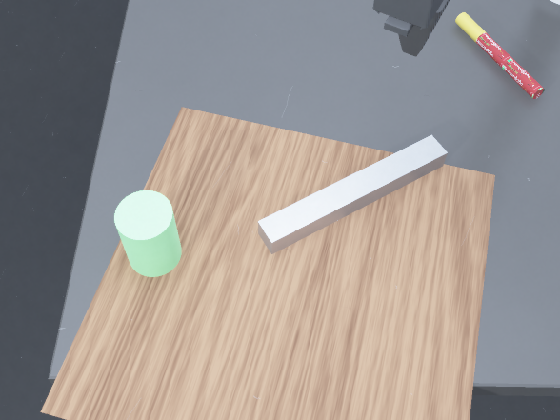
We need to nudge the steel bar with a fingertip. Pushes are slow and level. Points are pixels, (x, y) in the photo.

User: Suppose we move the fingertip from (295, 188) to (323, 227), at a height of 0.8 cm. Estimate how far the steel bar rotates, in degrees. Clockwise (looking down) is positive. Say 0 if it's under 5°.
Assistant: -21
